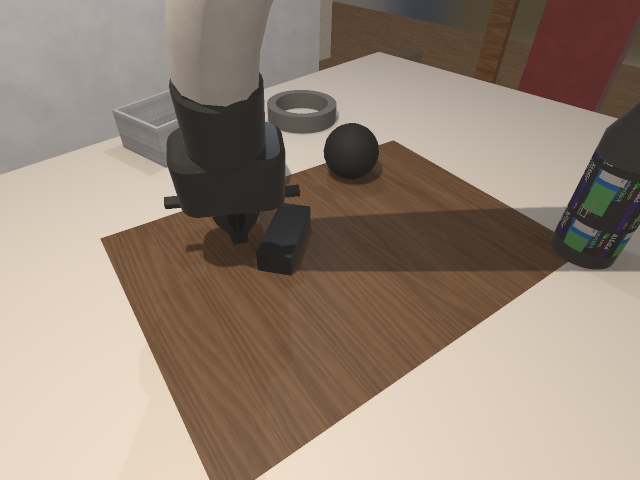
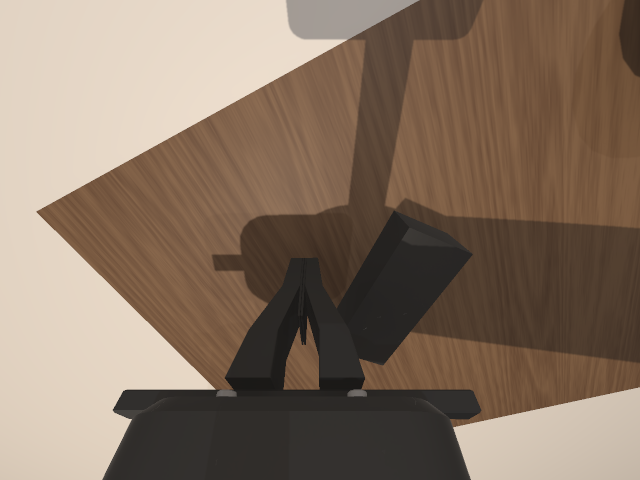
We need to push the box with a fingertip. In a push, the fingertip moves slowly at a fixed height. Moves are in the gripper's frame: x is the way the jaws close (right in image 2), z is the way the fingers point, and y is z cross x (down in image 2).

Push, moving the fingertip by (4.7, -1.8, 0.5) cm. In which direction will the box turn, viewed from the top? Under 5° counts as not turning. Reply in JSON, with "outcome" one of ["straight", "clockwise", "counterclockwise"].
{"outcome": "clockwise"}

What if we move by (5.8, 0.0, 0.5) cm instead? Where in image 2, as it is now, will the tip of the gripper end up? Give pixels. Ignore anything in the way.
(420, 266)

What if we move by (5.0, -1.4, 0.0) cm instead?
(415, 253)
